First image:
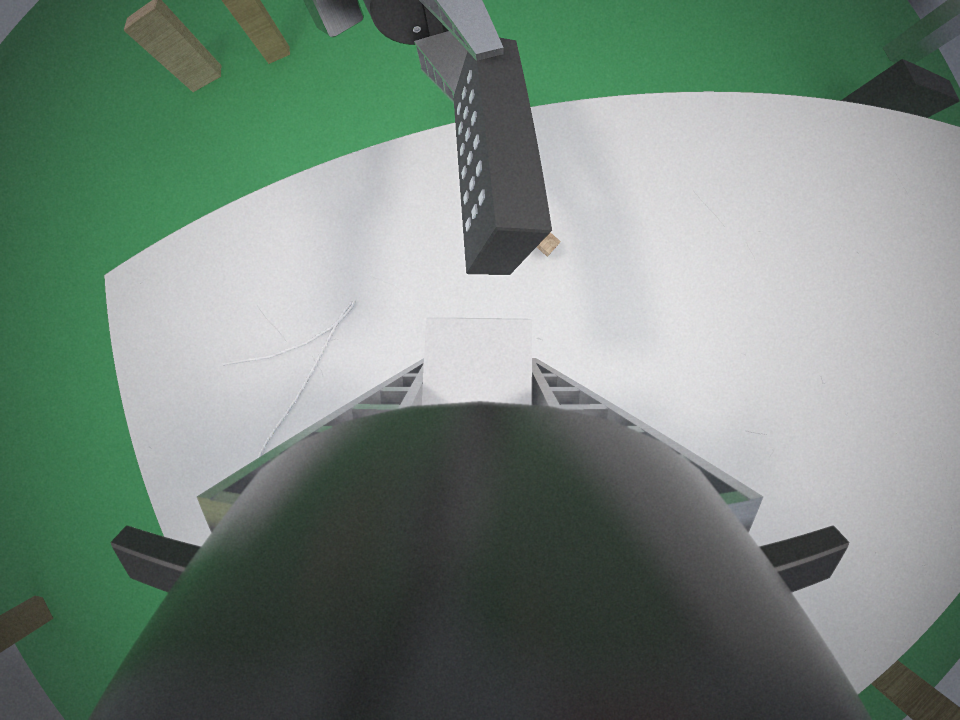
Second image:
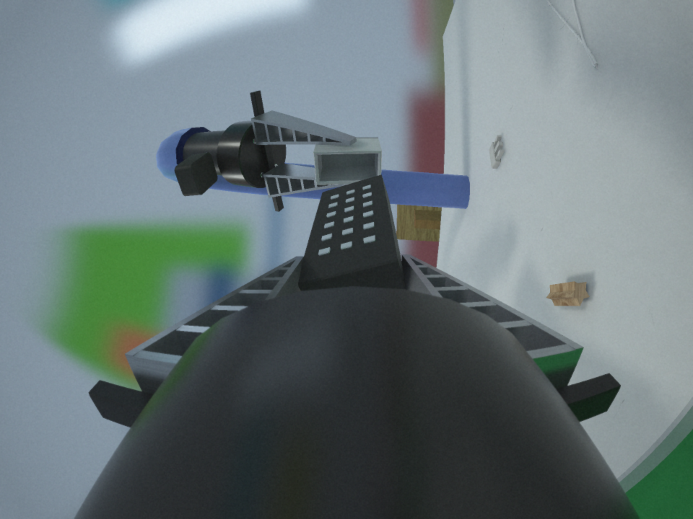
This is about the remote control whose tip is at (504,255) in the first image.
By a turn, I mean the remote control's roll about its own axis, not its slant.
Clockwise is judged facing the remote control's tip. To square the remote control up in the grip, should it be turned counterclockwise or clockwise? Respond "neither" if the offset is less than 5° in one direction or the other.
counterclockwise

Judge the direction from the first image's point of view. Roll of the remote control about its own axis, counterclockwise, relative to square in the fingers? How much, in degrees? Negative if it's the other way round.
-17

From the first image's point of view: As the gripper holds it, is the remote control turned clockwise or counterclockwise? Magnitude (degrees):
17° clockwise

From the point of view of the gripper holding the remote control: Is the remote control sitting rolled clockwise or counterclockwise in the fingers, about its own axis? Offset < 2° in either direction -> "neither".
counterclockwise
